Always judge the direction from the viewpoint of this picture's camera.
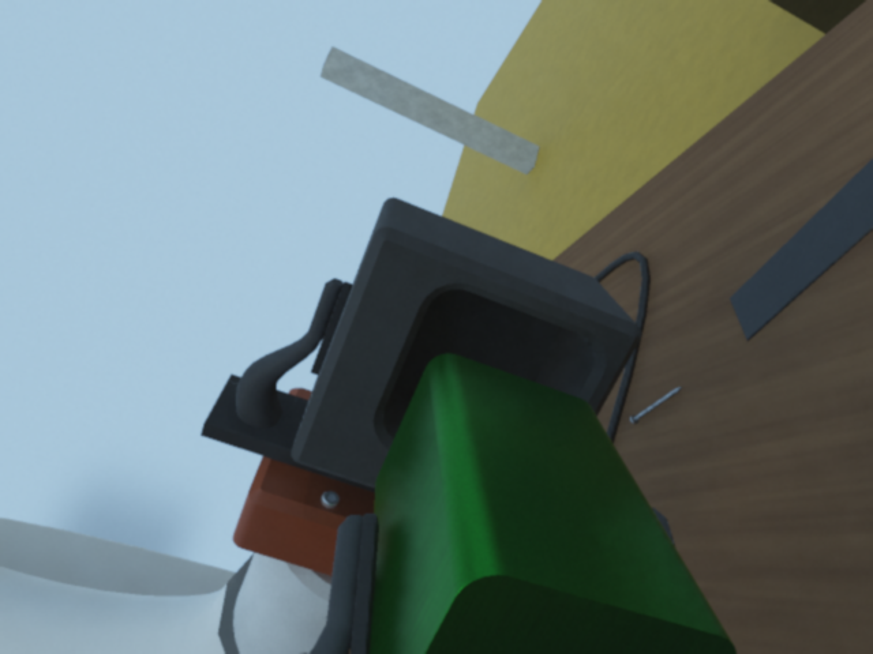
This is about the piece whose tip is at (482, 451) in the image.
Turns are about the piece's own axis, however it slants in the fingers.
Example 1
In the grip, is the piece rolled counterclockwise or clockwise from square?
Clockwise

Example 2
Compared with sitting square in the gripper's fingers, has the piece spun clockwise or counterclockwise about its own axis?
Clockwise
